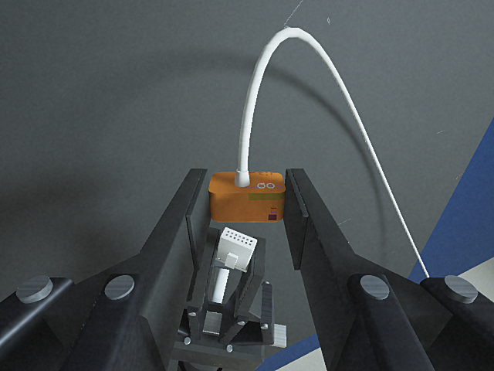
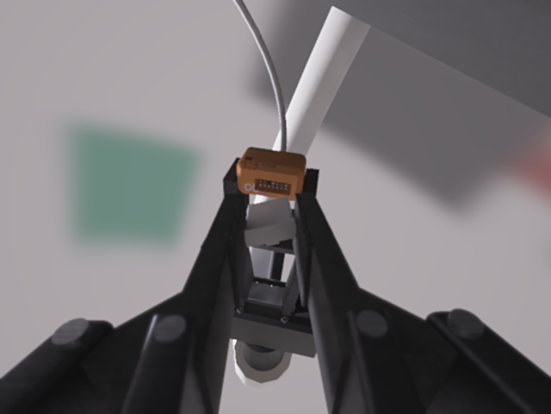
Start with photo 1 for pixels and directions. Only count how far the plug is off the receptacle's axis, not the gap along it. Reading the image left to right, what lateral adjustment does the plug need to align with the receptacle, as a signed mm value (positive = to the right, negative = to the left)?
+1.8 mm
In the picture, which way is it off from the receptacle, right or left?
left
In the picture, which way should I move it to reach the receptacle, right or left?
right
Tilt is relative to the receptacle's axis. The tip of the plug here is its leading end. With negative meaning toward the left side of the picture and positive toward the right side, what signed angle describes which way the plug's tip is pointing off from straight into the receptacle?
+11.2°
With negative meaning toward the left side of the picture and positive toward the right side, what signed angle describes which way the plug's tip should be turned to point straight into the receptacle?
-11.2°
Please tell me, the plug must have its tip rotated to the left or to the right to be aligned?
To the left.
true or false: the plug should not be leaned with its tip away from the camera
false
